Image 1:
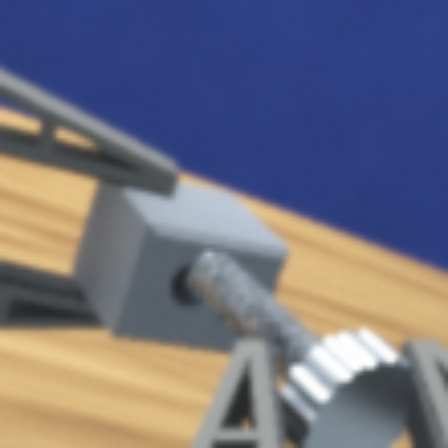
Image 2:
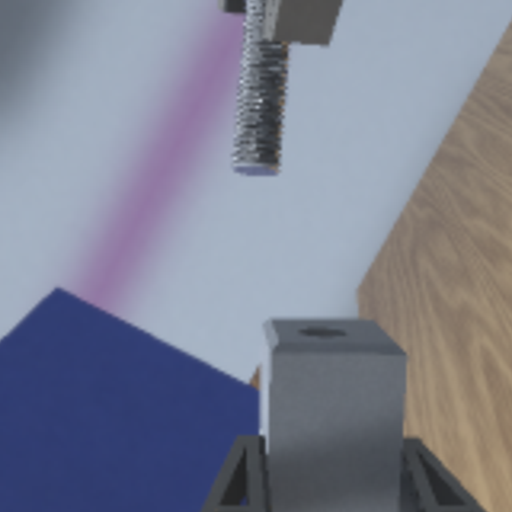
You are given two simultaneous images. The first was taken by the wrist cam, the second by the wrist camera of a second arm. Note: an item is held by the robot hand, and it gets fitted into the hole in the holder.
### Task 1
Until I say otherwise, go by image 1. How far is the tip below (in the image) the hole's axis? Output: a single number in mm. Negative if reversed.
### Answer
-15.6
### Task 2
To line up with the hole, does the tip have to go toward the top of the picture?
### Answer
No
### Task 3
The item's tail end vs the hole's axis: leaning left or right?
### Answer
Right
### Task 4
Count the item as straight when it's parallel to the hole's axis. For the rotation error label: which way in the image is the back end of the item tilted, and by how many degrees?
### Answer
Right, 11°
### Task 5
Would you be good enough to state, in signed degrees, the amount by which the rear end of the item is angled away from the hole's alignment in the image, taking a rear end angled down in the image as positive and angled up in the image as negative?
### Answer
+8°
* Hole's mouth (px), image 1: (193, 285)
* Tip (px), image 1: (209, 272)
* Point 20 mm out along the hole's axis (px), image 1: (233, 333)
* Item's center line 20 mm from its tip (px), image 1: (280, 340)
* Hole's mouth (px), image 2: (322, 332)
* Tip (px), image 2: (255, 171)
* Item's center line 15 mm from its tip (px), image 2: (263, 82)
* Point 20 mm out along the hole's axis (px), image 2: (325, 218)
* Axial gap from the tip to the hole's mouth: 27.9 mm
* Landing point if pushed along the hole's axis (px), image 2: (253, 343)
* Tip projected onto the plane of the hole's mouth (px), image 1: (154, 209)
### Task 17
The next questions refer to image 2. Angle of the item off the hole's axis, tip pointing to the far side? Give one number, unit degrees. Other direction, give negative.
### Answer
-13
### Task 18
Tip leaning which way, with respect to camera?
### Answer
Toward the camera.
